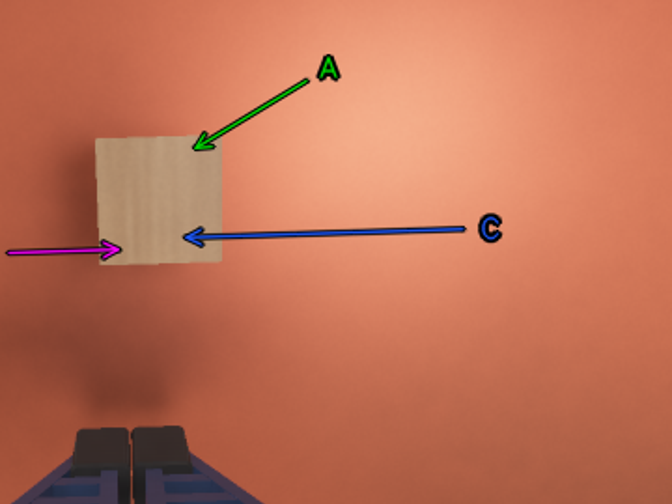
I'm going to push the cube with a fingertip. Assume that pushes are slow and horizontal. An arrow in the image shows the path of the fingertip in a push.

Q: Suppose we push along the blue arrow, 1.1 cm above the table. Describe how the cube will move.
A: It slides, and turns clockwise by about 40° (seen from above).
